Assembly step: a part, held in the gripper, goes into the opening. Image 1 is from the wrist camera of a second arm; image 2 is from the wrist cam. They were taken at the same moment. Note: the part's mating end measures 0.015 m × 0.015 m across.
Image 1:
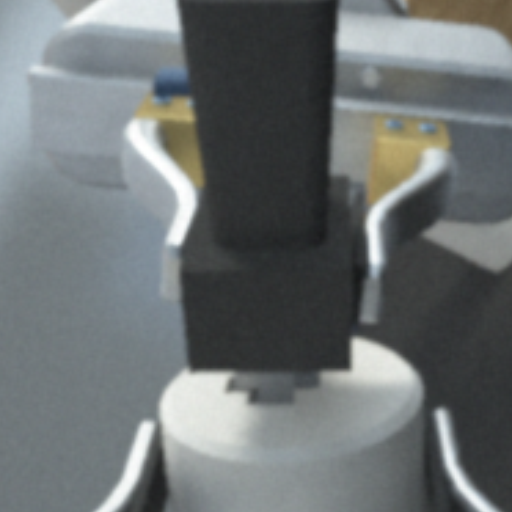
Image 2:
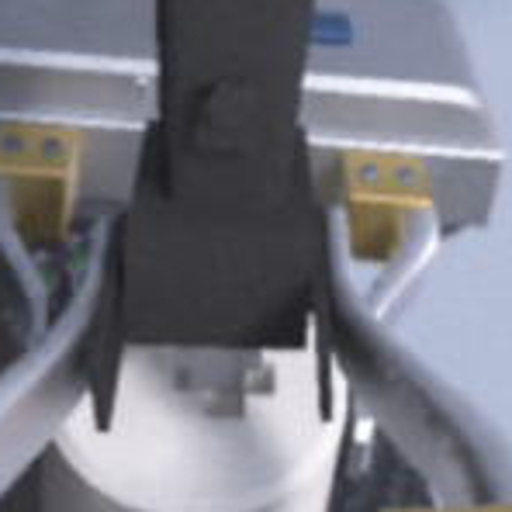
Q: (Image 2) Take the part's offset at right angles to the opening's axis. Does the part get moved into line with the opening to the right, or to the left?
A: right
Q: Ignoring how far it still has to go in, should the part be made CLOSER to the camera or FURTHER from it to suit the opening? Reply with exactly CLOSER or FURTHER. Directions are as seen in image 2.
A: CLOSER
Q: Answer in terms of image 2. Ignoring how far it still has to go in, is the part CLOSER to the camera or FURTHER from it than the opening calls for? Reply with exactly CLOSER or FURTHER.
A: FURTHER
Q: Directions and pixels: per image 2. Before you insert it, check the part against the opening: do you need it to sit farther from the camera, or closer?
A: Closer
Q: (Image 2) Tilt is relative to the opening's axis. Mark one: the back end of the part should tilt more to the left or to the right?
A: right
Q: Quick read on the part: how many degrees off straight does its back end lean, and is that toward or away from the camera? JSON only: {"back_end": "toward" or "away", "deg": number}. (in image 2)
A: {"back_end": "away", "deg": 12}
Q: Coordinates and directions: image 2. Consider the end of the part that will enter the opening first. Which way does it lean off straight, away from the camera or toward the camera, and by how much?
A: Toward the camera, 12°
